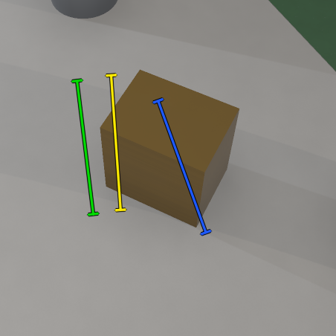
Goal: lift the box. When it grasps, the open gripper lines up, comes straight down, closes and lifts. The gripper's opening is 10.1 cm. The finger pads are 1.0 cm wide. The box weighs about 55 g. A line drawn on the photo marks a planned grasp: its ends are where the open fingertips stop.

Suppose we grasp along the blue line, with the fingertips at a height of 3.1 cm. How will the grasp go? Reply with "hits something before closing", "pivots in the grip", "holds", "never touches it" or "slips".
holds
